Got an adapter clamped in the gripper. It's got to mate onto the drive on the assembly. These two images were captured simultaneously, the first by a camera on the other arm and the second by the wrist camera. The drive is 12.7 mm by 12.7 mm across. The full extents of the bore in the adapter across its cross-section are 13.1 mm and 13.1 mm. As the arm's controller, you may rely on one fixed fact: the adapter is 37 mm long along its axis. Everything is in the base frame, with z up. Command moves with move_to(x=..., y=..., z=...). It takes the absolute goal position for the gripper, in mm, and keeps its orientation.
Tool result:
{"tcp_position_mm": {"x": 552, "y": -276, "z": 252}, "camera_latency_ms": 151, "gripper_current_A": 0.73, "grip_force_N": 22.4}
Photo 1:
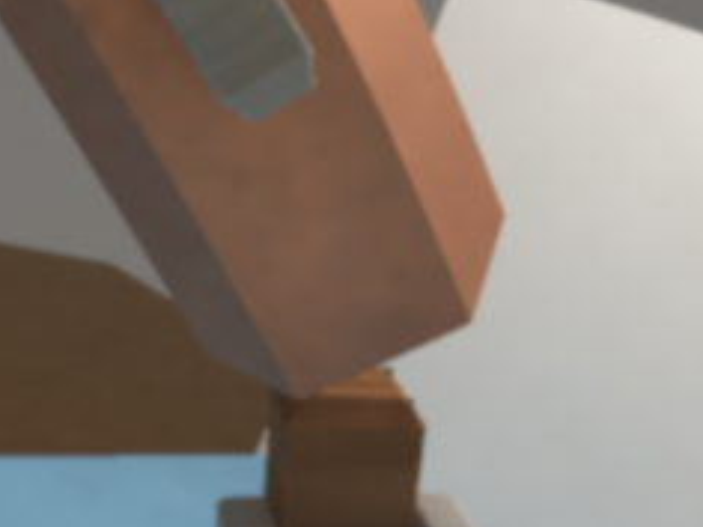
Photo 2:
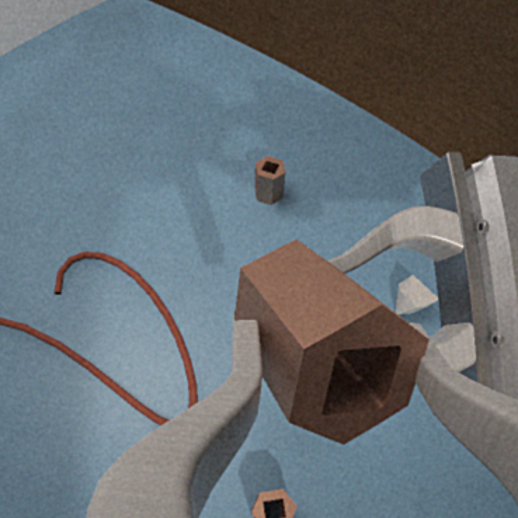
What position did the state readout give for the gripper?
{"x": 552, "y": -276, "z": 252}
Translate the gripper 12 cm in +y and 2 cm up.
move_to(x=552, y=-156, z=272)
